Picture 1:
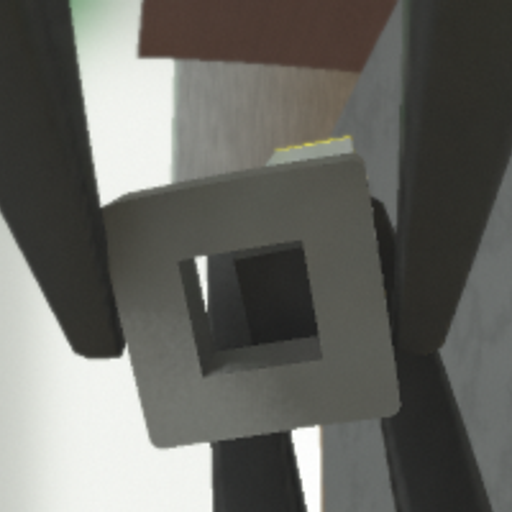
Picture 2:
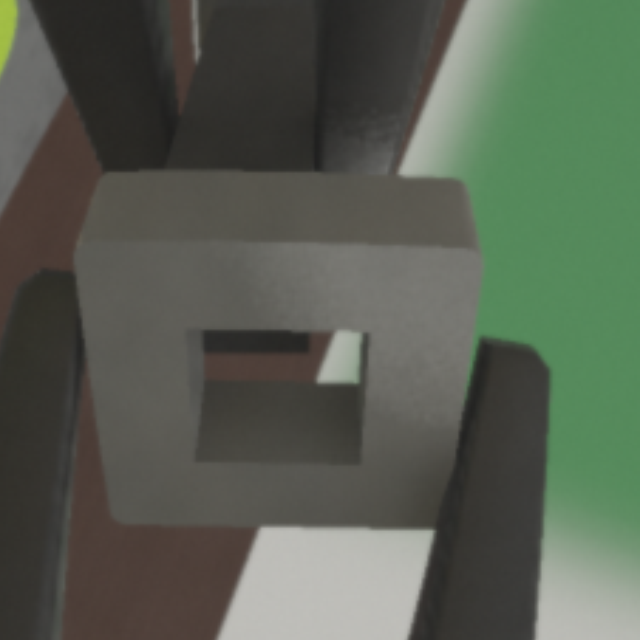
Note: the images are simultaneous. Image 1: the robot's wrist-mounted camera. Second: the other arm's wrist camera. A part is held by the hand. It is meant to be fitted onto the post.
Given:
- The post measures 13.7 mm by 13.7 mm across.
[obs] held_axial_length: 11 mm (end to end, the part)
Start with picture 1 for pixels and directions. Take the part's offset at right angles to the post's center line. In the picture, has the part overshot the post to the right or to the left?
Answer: It has overshot to the left.
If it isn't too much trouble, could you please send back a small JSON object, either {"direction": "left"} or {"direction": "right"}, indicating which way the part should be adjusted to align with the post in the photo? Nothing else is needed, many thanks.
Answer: {"direction": "right"}
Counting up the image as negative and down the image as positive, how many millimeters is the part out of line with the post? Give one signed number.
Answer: -1.7 mm
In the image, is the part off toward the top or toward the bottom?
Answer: Top
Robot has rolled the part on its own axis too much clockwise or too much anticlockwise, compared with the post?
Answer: clockwise
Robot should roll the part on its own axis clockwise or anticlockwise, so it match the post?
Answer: anticlockwise
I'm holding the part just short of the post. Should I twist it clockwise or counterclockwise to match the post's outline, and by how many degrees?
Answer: Counterclockwise, 2 degrees.
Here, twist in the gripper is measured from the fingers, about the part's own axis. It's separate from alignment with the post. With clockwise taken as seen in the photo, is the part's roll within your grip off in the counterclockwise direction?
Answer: Yes
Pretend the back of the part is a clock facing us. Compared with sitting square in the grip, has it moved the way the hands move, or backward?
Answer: It has moved backward, 9°.
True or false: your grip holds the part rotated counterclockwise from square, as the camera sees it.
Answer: True
